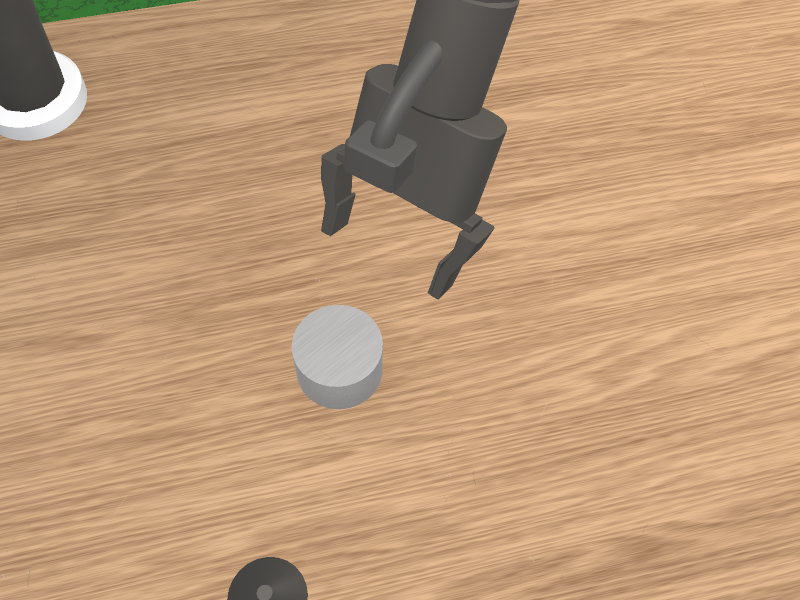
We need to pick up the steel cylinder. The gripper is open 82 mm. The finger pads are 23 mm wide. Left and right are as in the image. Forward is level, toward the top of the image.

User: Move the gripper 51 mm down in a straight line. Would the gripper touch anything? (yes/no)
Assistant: no
